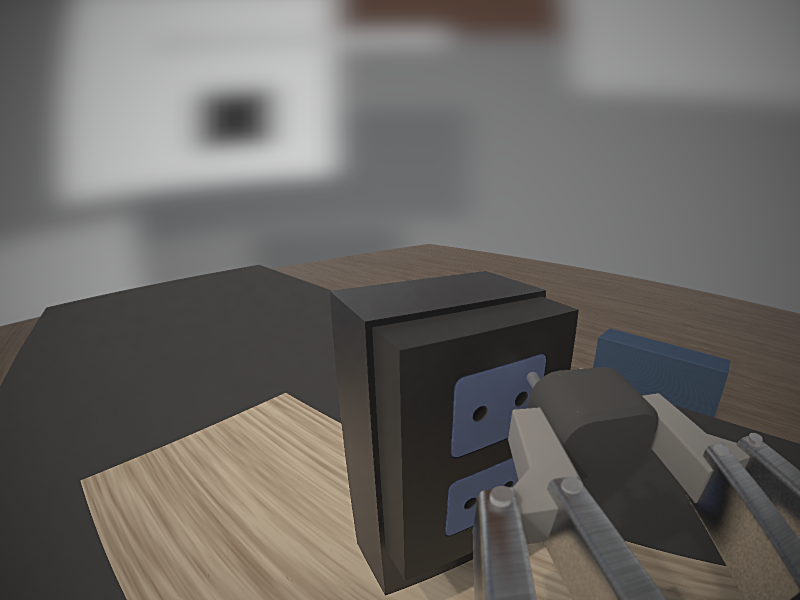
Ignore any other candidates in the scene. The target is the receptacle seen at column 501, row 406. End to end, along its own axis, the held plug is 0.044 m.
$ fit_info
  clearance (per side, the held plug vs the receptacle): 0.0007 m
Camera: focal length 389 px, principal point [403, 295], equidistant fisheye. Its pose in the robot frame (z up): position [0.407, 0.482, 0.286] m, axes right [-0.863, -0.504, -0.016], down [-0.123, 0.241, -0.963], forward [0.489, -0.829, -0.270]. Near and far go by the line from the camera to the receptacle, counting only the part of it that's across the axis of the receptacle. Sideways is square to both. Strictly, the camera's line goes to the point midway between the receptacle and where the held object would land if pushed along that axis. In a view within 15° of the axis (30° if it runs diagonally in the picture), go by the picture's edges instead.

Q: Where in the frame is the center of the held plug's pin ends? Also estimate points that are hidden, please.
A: [556, 374]
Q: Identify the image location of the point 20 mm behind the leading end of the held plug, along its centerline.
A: [577, 403]
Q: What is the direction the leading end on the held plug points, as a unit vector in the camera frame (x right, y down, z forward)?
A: [-0.01, -0.29, 0.96]
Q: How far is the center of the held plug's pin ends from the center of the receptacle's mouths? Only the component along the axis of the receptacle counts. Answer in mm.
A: 6.3 mm
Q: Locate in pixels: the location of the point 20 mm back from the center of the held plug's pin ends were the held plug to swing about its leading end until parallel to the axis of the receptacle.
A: [597, 397]
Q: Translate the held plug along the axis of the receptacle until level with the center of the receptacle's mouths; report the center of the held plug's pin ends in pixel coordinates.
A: [544, 368]
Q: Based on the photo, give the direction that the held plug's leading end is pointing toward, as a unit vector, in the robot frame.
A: [0.51, -0.86, 0.02]
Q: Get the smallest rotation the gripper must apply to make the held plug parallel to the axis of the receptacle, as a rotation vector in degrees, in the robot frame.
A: [1, 1, 25]
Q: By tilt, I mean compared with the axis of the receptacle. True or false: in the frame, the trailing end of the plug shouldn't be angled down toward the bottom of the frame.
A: True
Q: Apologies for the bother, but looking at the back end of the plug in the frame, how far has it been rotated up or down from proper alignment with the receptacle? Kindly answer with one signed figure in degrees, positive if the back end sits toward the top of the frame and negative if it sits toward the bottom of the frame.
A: -16°
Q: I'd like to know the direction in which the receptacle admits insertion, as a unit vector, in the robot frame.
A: [0.83, -0.56, 0.00]
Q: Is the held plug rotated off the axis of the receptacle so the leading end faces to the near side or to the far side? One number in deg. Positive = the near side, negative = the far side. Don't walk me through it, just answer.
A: -20
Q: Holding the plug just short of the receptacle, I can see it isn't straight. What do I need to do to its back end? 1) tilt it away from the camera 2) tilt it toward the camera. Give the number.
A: 1
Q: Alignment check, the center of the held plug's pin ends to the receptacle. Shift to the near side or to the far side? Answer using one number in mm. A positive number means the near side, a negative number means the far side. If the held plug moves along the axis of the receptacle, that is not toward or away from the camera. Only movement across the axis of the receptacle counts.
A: 9.5
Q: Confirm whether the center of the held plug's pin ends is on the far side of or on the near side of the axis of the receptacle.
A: Far side
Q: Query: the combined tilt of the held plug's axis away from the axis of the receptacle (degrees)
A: 25
